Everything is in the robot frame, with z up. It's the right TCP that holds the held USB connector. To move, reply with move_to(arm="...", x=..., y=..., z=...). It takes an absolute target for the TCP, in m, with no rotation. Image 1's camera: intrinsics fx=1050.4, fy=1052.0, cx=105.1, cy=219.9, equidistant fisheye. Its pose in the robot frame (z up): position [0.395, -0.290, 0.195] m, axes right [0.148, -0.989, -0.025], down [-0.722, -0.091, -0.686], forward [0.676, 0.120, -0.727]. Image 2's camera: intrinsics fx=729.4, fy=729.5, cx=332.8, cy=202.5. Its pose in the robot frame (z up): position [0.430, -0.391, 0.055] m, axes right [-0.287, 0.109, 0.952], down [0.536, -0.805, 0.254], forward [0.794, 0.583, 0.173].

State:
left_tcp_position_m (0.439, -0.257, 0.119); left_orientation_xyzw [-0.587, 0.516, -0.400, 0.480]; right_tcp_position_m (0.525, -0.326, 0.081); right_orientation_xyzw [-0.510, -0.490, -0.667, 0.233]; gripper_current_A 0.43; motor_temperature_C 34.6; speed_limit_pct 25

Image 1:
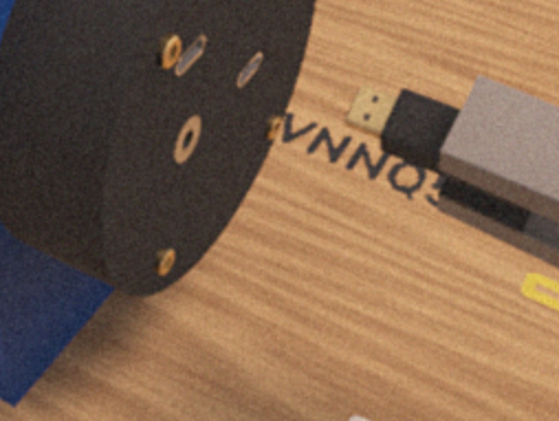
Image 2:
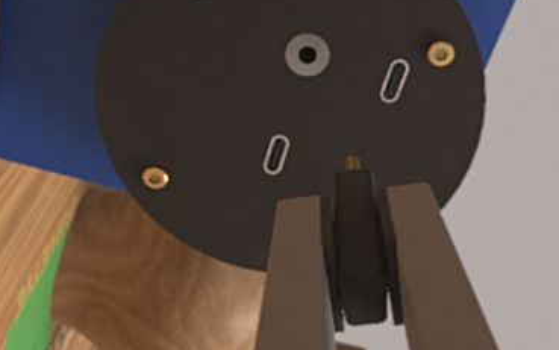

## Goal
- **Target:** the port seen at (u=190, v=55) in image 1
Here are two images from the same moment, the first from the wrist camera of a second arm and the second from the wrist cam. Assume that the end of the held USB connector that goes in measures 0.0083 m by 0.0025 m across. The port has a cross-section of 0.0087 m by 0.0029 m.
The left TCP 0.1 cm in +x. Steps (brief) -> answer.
Now at (0.439, -0.257, 0.119)
Move by (0.001, 0.000, 0.000)
x: 0.439 + 0.001 = 0.440
y: -0.257 + 0.000 = -0.257
z: 0.119 + 0.000 = 0.119
So: move_to(arm="left", x=0.440, y=-0.257, z=0.119)
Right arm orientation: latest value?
[-0.510, -0.490, -0.667, 0.233]
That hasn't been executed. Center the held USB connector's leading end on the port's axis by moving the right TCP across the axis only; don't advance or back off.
move_to(arm="right", x=0.515, y=-0.321, z=0.088)
